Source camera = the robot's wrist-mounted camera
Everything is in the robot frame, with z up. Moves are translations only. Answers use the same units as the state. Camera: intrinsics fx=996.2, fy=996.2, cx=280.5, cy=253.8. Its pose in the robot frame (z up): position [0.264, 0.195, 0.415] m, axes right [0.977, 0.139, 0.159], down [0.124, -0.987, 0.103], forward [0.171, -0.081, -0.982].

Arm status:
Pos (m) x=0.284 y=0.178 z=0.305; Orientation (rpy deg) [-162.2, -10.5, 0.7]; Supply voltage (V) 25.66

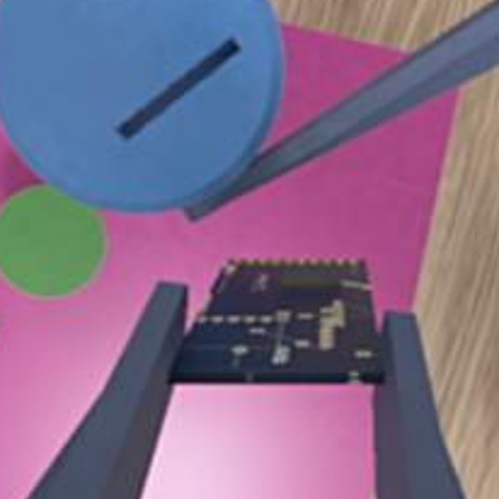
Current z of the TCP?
0.305
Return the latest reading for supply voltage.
25.66 V
